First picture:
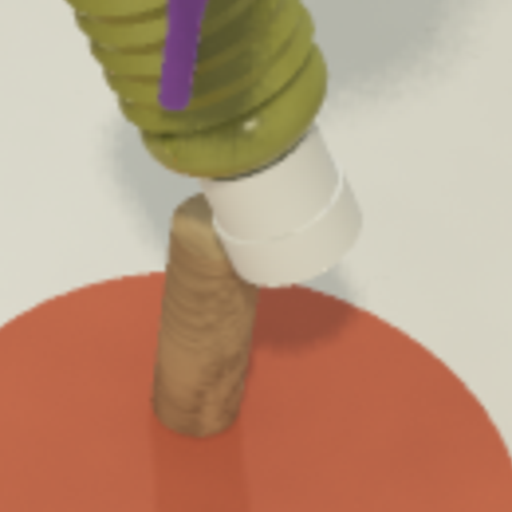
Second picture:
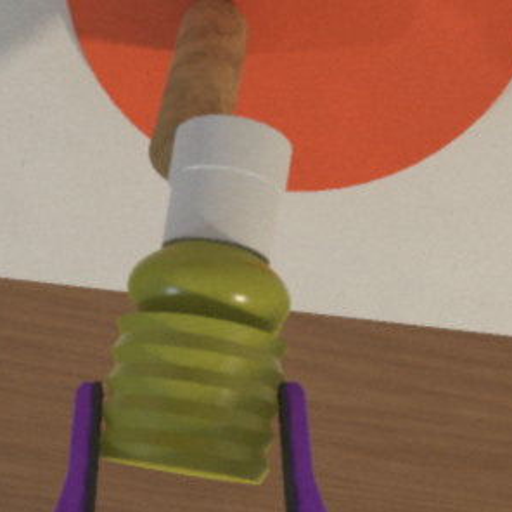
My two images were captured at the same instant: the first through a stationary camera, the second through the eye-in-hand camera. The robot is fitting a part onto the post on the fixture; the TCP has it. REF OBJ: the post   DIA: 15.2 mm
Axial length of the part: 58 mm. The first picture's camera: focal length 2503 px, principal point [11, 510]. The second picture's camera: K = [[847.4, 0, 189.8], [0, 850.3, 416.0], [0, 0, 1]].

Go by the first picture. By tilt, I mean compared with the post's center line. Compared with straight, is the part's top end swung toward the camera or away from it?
The top end is swung away from the camera.

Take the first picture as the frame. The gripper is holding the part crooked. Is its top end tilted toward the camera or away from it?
away

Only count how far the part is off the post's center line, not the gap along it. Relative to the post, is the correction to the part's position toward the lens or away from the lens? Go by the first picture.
Away from the lens

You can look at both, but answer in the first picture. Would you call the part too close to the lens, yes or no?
Yes
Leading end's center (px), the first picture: [297, 239]
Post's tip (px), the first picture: [221, 216]
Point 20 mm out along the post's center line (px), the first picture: [234, 120]
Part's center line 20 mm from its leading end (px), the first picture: [251, 139]
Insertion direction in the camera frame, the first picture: [-0.03, 0.62, 0.78]
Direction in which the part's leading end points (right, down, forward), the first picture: [0.41, 0.65, 0.64]
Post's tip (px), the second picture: [185, 164]
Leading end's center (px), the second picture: [233, 142]
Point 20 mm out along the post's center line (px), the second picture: [169, 238]
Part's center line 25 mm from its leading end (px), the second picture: [211, 279]
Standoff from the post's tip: 7.0 mm
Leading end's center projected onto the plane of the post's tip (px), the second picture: [238, 116]
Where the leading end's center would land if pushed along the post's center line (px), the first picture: [291, 271]
